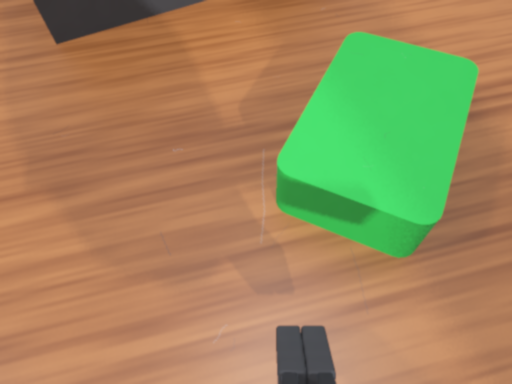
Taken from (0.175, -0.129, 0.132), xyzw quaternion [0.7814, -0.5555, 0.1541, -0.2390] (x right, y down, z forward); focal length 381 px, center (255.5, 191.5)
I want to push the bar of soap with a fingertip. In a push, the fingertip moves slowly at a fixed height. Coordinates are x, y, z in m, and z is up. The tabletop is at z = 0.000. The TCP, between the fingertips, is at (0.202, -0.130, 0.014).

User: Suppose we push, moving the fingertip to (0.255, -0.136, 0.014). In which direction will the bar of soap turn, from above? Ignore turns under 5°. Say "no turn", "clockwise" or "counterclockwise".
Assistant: no turn

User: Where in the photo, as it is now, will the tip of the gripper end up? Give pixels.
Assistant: (356, 198)

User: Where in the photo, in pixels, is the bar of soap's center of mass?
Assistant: (377, 133)
